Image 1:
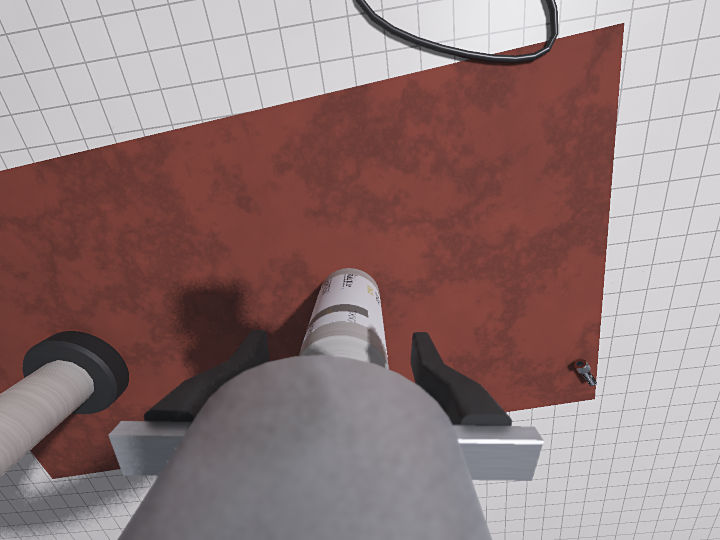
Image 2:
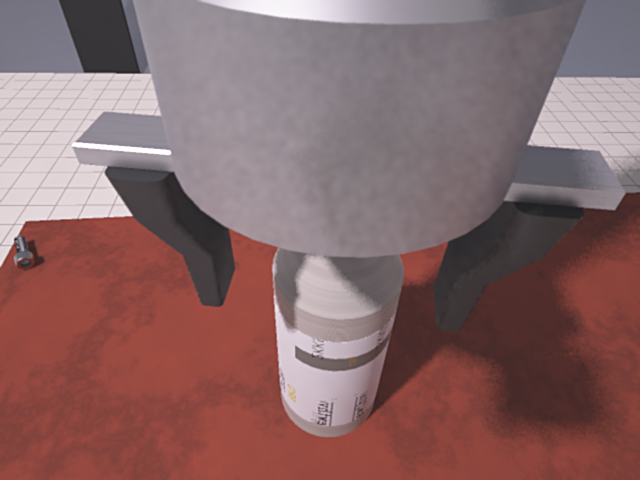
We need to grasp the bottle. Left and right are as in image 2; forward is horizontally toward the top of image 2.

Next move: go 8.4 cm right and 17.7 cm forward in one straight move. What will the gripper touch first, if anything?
Nothing
